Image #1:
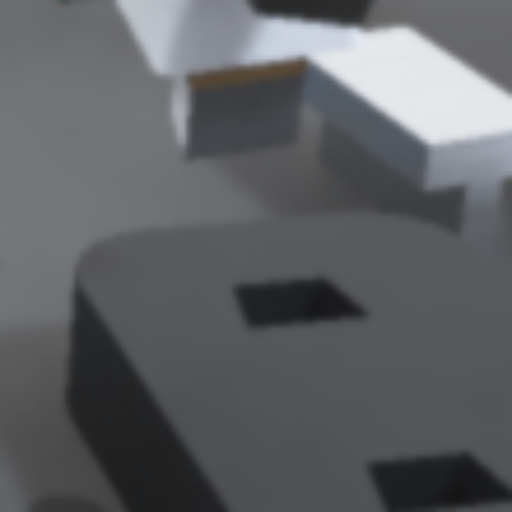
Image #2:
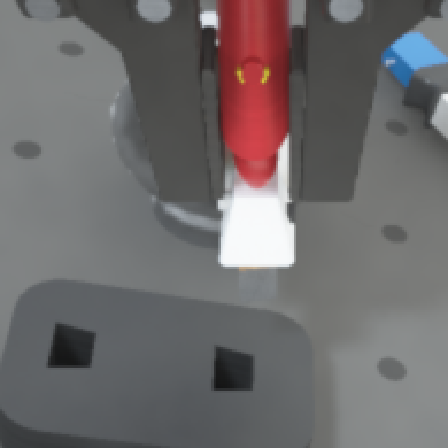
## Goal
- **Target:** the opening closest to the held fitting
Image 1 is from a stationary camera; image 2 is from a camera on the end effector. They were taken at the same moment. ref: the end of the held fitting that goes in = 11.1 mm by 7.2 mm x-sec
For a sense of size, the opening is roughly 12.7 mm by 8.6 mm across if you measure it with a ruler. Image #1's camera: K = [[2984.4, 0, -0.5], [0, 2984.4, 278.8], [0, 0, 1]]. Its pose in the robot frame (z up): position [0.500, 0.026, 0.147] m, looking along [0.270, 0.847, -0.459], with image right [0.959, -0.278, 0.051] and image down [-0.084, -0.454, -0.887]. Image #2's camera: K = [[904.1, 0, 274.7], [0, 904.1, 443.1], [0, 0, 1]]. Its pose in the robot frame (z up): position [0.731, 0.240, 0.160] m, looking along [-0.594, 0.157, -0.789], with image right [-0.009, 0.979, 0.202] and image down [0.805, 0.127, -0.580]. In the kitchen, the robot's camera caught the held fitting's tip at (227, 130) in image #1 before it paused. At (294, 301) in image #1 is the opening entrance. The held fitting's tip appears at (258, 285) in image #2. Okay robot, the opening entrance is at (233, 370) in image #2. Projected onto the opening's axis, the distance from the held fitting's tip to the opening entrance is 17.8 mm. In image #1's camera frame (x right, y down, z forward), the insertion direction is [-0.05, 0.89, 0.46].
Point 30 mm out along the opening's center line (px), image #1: (326, 11)
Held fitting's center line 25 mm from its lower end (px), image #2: (256, 177)
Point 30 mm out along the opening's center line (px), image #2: (260, 266)
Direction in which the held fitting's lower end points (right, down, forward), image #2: [0.00, 0.66, 0.75]
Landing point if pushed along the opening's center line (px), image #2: (243, 344)
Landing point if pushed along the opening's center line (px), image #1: (211, 300)
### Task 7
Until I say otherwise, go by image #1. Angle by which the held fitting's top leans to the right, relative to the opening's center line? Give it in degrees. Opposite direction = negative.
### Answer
0.0
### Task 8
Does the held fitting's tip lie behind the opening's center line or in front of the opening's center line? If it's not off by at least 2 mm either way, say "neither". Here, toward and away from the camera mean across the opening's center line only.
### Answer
neither
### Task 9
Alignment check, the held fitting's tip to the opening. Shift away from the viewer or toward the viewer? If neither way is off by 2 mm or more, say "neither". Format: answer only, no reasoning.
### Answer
neither
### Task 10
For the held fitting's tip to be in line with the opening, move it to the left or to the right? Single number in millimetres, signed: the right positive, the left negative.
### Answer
8
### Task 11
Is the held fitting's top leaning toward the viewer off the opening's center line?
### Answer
Yes
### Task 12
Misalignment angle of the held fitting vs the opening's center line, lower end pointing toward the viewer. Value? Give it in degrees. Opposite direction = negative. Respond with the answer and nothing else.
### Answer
-12.7
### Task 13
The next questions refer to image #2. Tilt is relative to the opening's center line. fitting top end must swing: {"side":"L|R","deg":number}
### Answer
{"side":"R","deg":12.3}
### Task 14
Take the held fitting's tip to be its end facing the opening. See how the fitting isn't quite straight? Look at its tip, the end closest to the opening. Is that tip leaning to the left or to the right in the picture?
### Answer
Right
